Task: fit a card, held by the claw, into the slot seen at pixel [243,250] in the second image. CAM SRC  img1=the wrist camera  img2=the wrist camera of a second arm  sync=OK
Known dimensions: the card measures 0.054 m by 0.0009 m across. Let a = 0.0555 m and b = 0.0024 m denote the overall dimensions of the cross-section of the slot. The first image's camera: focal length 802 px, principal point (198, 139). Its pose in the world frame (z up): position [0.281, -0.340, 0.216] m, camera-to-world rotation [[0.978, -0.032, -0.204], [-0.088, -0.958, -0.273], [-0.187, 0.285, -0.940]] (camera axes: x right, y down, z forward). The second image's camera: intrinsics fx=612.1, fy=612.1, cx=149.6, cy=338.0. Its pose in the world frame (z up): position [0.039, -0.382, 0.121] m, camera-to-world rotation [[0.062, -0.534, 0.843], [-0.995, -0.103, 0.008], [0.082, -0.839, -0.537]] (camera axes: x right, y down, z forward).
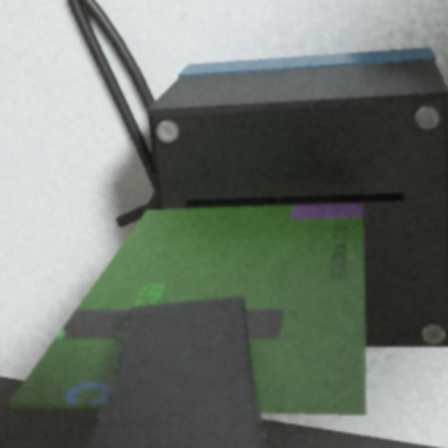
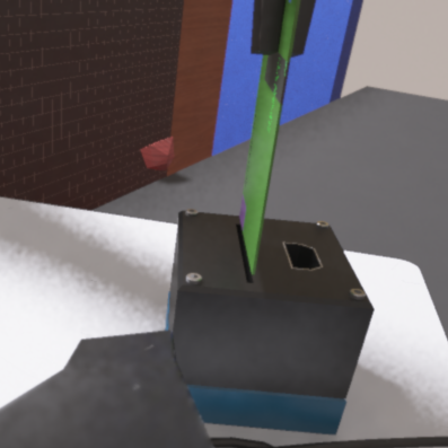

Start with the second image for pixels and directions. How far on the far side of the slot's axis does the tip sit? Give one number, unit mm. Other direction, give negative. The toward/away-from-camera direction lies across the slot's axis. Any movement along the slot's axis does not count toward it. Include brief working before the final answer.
The second image: tip at (246, 242), slot at (243, 250)
The first image: tip at (252, 208), slot at (291, 200)
Let g be the gap along the axis, d the offset away from the second image's camera, and s the offset to the right in the second image
s ≈ 0.4 mm
In the second image it looks 2.9 mm out along the axis: 0.92 g + 0.4 d = 2.9
In the first image it looks -9.1 mm across the axis (right is positive): 0.99 d + 0.11 s = -9.1
Solving: g = 7.2 mm, d = -9.2 mm
Answer: -9.2
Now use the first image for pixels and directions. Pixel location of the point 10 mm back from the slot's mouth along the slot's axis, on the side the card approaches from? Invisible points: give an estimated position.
(288, 215)
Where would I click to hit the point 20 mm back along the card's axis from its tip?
(240, 239)
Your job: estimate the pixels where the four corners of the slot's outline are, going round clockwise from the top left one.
(185, 199), (403, 192), (403, 201), (186, 208)
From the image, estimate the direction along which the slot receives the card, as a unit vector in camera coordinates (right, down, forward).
[0.19, -0.29, 0.94]
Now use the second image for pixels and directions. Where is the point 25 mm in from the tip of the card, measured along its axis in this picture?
(256, 177)
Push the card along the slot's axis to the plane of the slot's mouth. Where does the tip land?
(243, 260)
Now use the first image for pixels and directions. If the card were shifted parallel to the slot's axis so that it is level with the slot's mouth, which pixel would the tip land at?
(255, 198)
